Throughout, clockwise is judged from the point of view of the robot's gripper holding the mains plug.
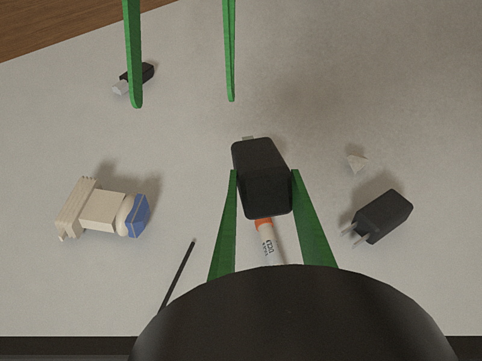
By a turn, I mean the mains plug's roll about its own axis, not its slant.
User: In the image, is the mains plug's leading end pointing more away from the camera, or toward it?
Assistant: Away
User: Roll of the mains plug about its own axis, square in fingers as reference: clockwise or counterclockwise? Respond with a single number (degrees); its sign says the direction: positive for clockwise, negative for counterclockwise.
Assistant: -6.9
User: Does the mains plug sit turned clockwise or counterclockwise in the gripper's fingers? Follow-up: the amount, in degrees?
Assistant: Counterclockwise, 6.9°
